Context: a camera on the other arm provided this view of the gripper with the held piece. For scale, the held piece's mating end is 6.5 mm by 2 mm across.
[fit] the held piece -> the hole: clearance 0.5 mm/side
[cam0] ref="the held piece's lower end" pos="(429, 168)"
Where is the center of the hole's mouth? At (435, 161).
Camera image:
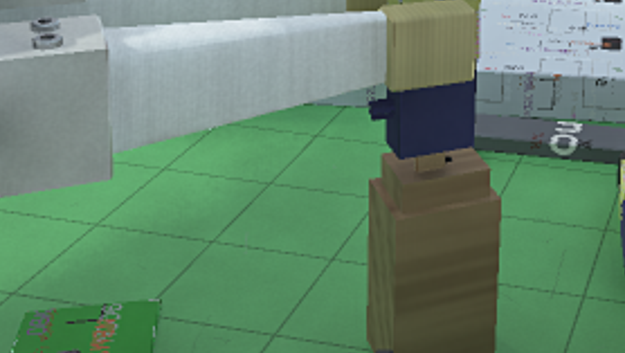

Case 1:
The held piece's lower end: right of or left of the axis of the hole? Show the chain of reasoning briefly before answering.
Lower end at (429, 168), hole at (435, 161)
Gap along the axis ≈ 0.7 mm
Pushed straight in, it lands at (428, 171)
Its miss has a component of 6.3 px left
Scale that way ≈ 4.71 px/mm
Offset = 6.3 / 4.71 = 1.3 mm
Answer: left
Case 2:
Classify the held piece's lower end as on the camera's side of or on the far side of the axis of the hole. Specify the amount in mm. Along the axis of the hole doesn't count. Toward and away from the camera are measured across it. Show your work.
Lower end at (429, 168), hole at (435, 161)
Gap along the axis ≈ 0.7 mm
Pushed straight in, it lands at (428, 171)
Its miss has a component of 10.1 px towards the camera
Scale that way ≈ 2.16 px/mm
Offset = 10.1 / 2.16 = 4.7 mm
Answer: camera's side, 4.7 mm
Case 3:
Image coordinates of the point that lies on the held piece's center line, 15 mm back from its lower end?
(430, 102)
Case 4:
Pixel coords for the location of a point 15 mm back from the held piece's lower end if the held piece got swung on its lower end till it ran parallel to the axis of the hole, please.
(430, 102)
